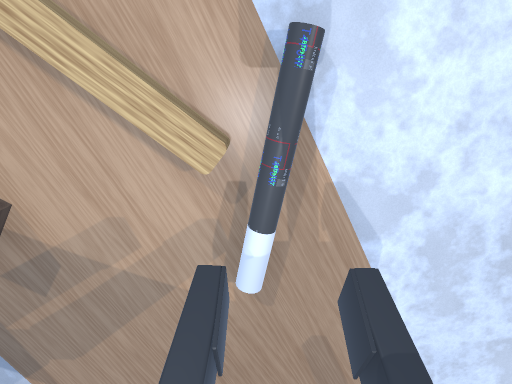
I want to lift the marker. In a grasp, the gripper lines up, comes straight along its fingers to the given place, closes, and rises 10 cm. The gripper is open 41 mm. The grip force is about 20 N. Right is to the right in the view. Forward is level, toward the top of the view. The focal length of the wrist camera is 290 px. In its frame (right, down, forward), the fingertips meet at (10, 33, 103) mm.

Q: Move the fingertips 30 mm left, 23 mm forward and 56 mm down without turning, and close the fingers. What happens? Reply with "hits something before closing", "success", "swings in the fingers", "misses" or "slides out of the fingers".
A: hits something before closing

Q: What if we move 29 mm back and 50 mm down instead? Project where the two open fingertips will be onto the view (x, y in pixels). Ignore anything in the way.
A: (239, 267) and (313, 269)

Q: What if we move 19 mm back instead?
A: (229, 324) and (337, 326)

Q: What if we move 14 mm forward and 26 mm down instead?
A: (233, 216) and (330, 217)

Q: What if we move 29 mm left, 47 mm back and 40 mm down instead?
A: (184, 306) and (260, 307)

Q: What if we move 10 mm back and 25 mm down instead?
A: (234, 266) and (325, 267)

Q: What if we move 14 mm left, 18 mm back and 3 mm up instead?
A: (192, 327) and (303, 329)

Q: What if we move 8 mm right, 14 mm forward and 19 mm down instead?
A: (250, 223) and (353, 225)
